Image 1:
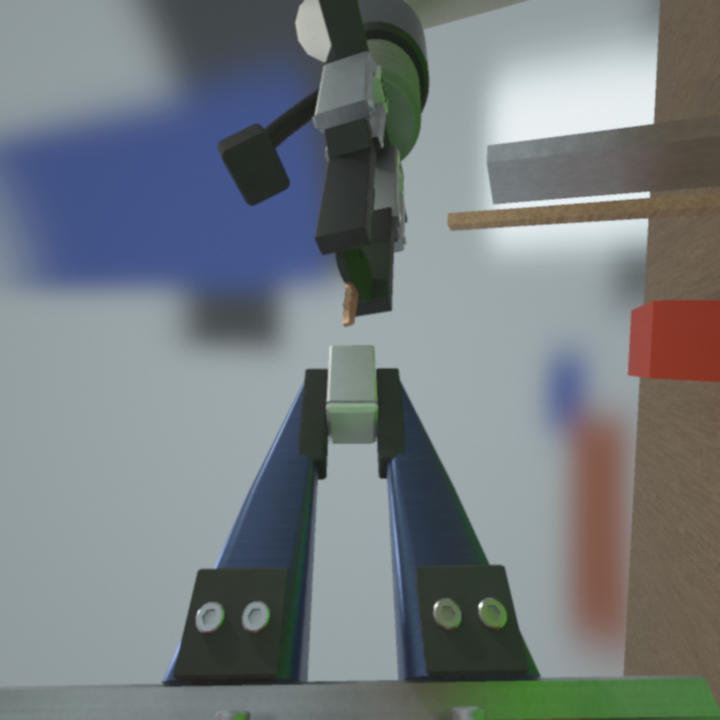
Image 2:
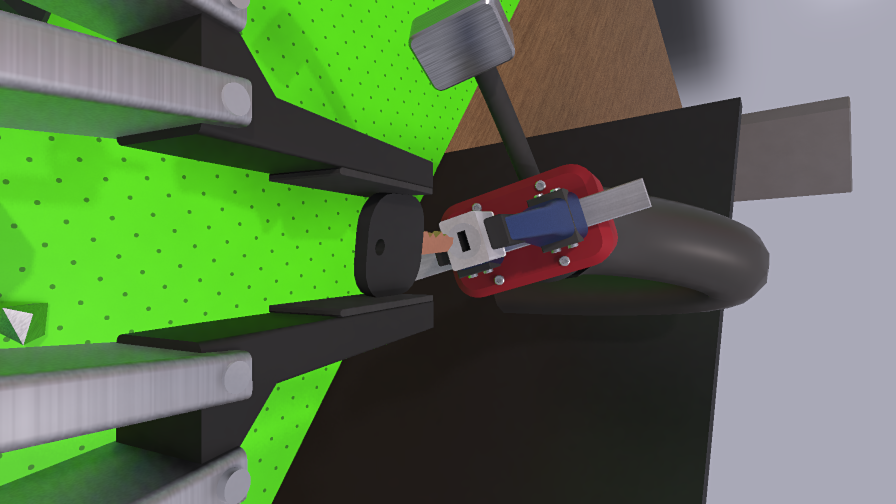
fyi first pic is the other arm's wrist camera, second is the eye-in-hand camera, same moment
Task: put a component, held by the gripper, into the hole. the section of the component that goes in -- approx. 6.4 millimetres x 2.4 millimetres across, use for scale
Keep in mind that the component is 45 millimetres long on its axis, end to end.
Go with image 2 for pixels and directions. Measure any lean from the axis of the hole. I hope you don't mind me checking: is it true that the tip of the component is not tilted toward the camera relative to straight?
No

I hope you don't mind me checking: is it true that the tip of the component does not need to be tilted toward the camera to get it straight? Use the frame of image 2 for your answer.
Yes

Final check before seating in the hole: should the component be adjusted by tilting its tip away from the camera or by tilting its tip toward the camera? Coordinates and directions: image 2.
It should be adjusted by tilting its tip 5.8° away from the camera.

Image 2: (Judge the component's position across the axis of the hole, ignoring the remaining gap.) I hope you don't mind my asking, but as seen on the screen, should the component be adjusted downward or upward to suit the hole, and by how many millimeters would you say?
Downward, 0.9 mm

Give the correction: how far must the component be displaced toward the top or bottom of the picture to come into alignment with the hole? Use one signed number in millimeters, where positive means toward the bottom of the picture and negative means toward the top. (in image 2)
+0.9 mm

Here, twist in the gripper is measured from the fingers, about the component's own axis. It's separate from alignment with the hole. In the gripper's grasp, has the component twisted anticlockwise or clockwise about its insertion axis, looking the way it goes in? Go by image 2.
Clockwise

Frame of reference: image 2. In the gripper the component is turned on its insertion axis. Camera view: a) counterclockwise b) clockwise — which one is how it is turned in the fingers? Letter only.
b

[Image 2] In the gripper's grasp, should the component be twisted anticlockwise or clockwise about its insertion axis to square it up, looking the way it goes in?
Anticlockwise

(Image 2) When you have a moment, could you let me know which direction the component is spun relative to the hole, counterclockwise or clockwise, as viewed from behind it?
Clockwise

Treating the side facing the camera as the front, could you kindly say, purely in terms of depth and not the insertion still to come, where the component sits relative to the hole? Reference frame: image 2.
In front of it

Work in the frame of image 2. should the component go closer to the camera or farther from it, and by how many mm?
farther from the camera, 1.8 mm

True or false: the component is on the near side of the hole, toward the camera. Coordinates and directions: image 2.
True
